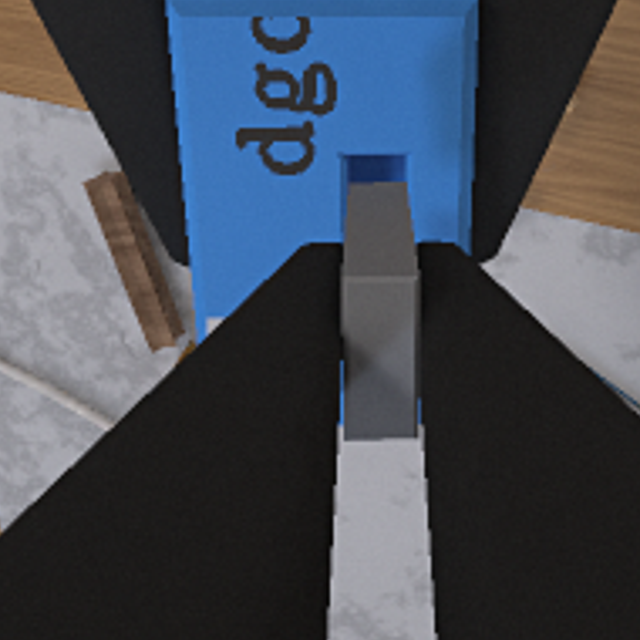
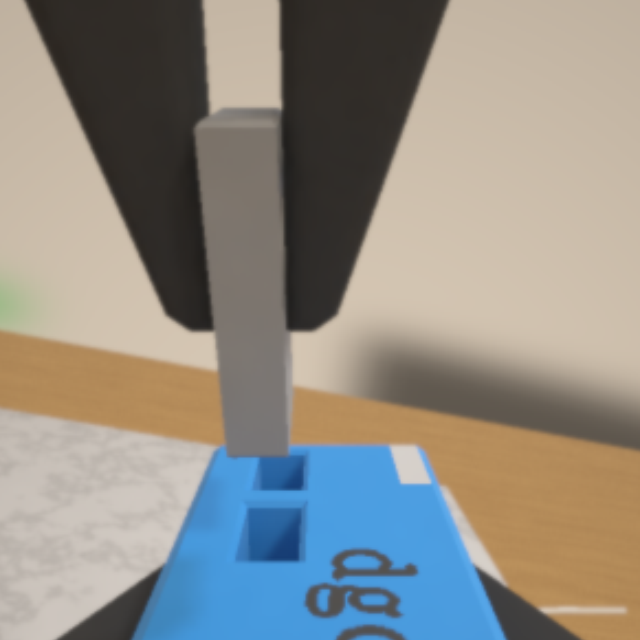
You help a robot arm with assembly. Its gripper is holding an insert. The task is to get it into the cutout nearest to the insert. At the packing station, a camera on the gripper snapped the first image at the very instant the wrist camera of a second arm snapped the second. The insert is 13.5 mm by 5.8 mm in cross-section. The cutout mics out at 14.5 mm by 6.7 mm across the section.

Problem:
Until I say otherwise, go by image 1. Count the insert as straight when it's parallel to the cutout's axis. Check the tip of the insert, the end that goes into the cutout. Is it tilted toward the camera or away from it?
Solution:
Away from it
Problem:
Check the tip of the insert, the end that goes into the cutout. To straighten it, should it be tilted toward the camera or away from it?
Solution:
Toward the camera
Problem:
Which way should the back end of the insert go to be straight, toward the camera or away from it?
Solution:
Away from the camera, by 10°.
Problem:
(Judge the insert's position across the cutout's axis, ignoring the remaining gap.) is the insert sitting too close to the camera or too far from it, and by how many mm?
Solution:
too close to the camera, 3.2 mm
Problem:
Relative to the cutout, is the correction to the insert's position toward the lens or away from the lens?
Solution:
Away from the lens
